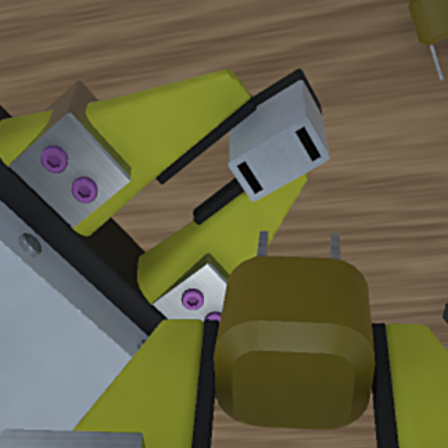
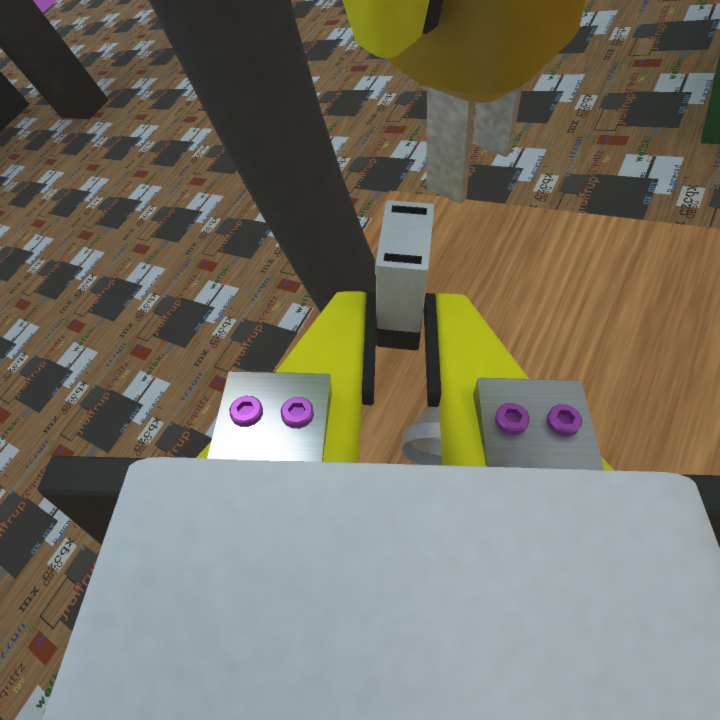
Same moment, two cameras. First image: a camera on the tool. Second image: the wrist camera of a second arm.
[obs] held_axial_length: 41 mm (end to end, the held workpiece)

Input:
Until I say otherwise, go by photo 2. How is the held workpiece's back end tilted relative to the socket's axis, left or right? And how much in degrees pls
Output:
Left, 4°

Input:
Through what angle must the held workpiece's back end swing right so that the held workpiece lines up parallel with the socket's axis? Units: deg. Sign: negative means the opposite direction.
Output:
4

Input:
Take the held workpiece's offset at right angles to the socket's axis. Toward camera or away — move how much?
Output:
2 mm away from the camera.

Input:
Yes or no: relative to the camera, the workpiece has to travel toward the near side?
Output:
No

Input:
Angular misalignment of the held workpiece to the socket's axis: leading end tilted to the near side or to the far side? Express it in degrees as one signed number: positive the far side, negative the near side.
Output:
2

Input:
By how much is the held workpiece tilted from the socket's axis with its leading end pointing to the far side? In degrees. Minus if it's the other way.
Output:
2

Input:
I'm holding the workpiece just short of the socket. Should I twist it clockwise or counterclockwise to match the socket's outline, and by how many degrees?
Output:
Counterclockwise, 32 degrees.

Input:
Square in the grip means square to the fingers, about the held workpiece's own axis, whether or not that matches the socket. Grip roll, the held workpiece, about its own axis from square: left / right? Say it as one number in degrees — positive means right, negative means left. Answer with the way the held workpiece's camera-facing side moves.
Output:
0

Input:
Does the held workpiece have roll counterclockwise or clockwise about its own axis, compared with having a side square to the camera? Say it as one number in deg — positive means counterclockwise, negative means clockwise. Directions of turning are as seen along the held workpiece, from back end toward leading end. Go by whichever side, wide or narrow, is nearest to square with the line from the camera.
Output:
-30
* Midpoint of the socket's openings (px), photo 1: [278, 161]
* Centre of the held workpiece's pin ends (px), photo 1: [298, 247]
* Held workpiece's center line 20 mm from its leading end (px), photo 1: [296, 308]
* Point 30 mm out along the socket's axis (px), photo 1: [283, 244]
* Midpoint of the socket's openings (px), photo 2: [406, 233]
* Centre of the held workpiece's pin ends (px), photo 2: [469, 171]
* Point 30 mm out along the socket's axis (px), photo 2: [415, 72]
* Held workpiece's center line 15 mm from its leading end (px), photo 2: [477, 79]
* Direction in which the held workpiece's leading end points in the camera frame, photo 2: [0.09, 0.52, 0.85]
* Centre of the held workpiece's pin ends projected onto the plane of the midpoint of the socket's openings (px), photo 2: [456, 244]
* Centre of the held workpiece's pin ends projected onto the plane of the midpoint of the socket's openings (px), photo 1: [295, 204]

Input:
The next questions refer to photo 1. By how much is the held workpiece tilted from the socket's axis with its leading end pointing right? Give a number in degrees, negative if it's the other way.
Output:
4

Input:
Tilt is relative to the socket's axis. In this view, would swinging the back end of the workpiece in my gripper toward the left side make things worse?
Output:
Yes
